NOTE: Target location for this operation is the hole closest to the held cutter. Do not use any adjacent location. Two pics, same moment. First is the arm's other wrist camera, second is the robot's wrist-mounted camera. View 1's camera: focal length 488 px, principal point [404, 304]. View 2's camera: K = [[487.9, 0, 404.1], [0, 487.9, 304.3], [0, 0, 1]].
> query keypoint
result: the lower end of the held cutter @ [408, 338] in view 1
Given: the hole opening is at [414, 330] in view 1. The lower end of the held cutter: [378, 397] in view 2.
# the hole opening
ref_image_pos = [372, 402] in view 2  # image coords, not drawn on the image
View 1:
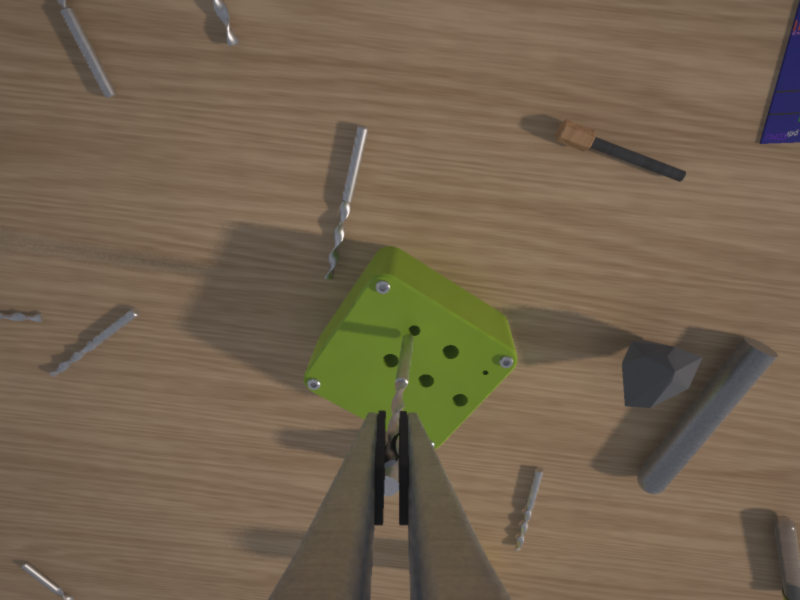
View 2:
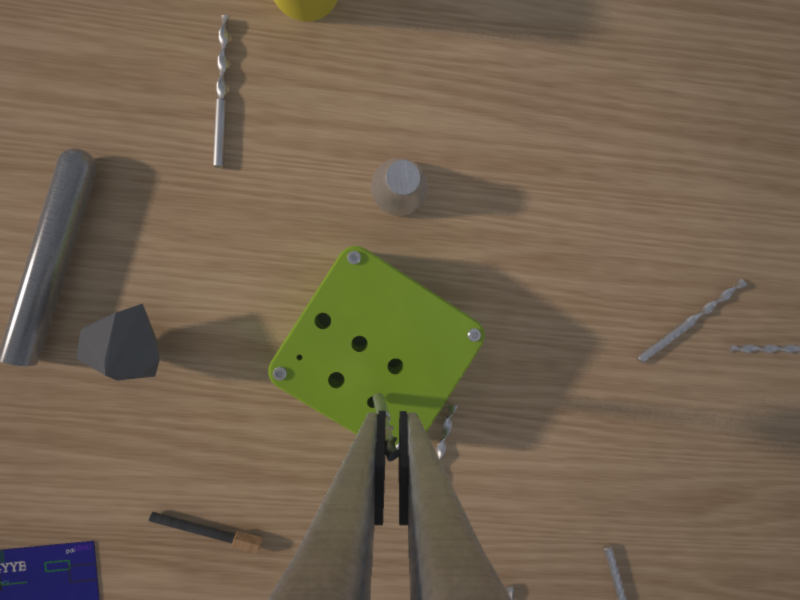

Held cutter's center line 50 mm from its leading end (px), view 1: [395, 427]
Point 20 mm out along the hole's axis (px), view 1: [412, 360]
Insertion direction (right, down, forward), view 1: [0.05, -0.47, 0.88]
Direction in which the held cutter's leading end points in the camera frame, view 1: [0.08, -0.46, 0.88]
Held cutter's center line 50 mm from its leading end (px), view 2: [389, 438]
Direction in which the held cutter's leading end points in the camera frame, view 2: [-0.12, -0.05, 0.99]
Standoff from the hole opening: 2 mm
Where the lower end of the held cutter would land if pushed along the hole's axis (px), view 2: [378, 396]
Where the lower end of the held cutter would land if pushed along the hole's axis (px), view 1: [408, 335]
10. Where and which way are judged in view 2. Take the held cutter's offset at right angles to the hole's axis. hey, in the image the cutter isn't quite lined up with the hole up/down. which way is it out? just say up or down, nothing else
up
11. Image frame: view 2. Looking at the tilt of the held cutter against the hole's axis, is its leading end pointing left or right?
Left
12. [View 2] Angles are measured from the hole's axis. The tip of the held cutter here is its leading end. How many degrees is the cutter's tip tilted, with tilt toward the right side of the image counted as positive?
-1.8°
